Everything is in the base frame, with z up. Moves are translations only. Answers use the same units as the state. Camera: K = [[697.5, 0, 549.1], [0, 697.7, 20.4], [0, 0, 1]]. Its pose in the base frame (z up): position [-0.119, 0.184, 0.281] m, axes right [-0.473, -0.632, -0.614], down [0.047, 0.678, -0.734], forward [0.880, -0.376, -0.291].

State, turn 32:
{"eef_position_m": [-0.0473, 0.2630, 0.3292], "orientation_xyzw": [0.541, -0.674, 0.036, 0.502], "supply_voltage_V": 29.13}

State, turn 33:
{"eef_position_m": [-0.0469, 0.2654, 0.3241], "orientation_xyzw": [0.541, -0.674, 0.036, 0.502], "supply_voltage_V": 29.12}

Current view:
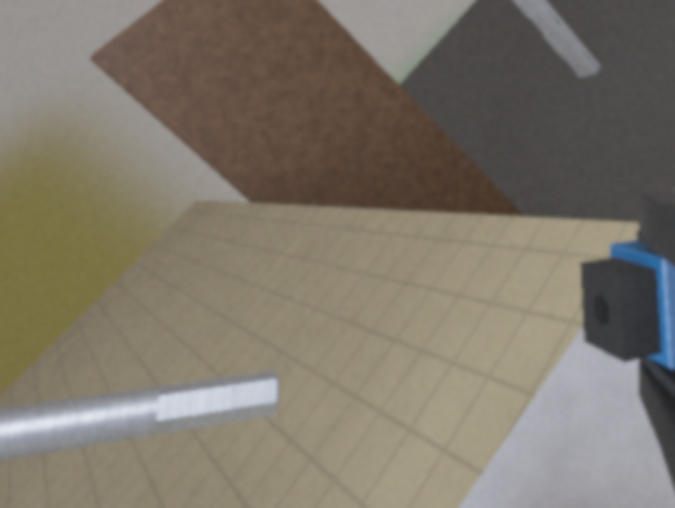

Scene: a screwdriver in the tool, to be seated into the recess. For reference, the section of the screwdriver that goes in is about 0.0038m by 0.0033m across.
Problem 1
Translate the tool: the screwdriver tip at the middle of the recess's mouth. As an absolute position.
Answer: [-0.0429, 0.2373, 0.2966]

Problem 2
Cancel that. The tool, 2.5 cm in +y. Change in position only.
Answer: [0.0000, 0.0250, 0.0000]

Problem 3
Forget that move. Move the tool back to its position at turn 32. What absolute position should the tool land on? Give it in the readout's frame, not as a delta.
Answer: [-0.0473, 0.2630, 0.3292]
